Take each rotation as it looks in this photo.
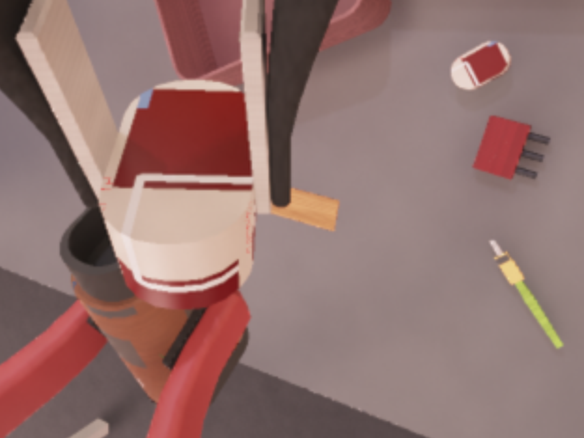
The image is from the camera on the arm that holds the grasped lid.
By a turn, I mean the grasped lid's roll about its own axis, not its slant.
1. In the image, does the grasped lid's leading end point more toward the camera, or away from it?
away

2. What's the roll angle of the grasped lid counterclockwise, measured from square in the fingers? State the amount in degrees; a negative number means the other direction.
0
